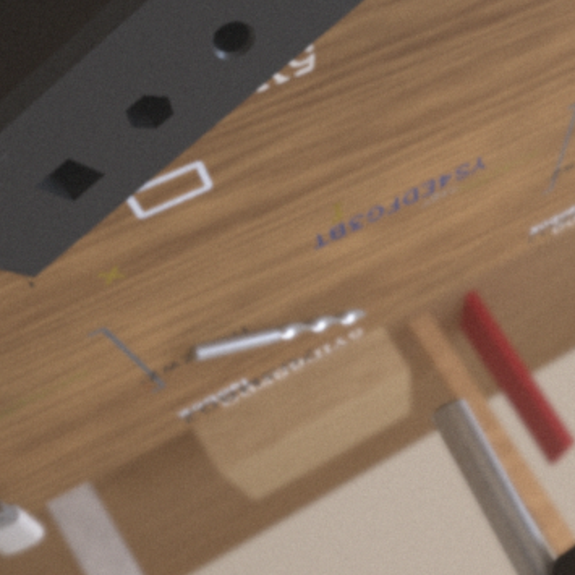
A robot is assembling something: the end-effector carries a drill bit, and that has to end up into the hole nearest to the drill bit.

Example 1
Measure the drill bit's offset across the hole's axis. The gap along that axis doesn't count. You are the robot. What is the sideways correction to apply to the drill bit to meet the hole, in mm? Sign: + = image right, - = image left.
+3.0 mm
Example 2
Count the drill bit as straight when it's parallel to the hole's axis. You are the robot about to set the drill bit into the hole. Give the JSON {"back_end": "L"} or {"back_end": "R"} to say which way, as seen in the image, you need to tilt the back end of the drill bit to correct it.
{"back_end": "R"}
